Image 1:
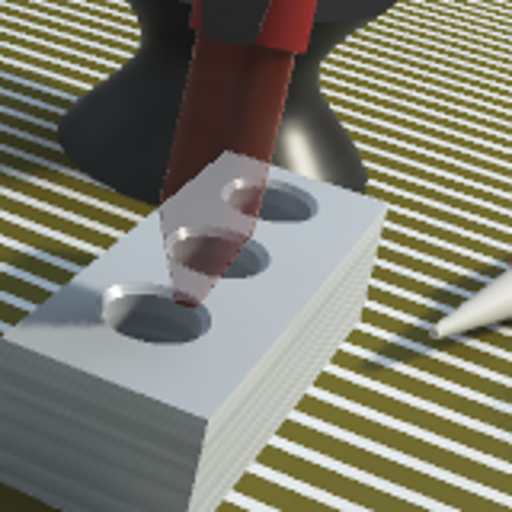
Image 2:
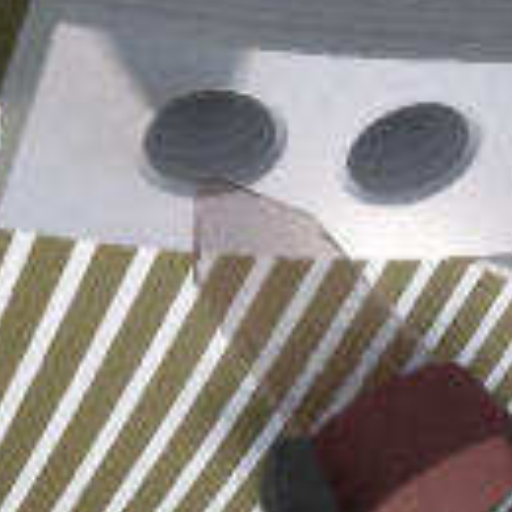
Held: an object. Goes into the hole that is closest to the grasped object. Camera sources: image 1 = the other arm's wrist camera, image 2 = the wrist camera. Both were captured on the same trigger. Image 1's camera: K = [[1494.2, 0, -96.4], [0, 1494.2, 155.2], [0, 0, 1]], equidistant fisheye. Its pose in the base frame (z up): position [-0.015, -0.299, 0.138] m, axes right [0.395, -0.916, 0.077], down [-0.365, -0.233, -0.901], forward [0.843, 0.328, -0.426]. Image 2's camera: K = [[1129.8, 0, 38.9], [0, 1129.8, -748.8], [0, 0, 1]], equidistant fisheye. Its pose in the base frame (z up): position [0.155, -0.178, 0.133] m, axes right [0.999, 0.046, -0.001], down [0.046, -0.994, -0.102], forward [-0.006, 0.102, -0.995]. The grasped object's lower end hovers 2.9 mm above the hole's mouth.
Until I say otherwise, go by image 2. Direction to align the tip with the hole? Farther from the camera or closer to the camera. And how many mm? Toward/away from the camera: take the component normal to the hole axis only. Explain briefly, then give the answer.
Image 2: tip at [209, 188], hole at [211, 145]
Image 1: tip at [186, 304], hole at [154, 312]
Let g be the gap along the axis, d the offset away from image 2's camera, and s the offset to the right in image 2
s ≈ -1.2 mm
In image 2 it looks 5.3 mm out along the axis: 0.65 g + 0.76 d + 0.01 s = 5.3
In image 1 it looks 4.5 mm across the axis (right is positive): 1.0 d - 0.08 s = 4.5
Solving: g = 3.0 mm, d = 4.4 mm
Final answer: Closer, 4.4 mm

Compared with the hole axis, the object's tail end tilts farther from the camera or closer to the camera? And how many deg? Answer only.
Farther, 4°

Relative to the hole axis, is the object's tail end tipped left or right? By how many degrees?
Right, 15°
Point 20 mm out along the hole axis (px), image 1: [175, 194]
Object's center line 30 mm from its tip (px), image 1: [231, 108]
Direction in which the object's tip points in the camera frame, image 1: [-0.19, 0.97, 0.18]
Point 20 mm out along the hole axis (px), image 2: [236, 257]
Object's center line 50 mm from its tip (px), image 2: [442, 491]
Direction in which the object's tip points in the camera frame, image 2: [-0.28, 0.08, 0.96]
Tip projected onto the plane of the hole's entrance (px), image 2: [206, 173]
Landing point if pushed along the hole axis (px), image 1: [182, 320]
